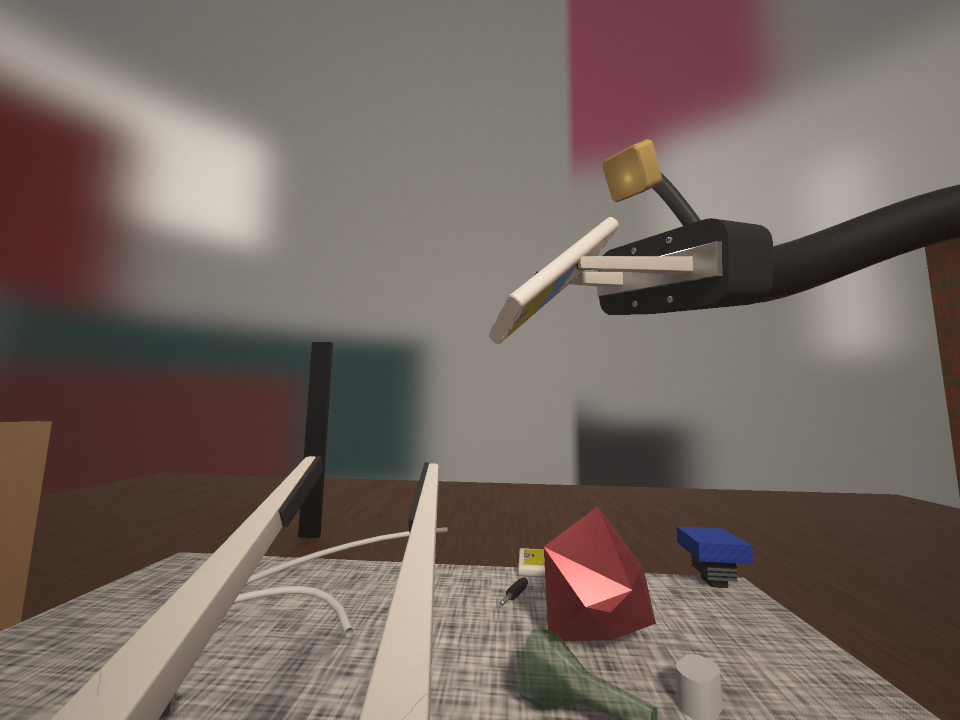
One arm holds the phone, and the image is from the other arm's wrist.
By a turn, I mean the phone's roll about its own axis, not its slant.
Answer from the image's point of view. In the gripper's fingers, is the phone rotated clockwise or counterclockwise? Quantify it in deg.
27 degrees counterclockwise

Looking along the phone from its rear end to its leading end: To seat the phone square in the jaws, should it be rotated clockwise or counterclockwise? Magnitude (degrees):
27 degrees counterclockwise

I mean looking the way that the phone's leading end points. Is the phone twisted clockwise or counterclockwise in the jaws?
clockwise
